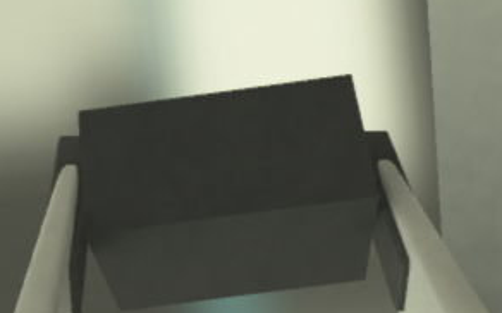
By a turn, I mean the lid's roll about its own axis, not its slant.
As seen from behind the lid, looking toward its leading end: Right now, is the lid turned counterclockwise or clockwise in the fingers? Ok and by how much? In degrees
Counterclockwise, 6 deg

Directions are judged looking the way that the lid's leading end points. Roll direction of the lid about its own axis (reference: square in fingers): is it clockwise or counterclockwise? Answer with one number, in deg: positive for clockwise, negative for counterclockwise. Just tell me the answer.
-6

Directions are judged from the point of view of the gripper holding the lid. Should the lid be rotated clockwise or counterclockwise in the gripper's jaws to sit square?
Clockwise
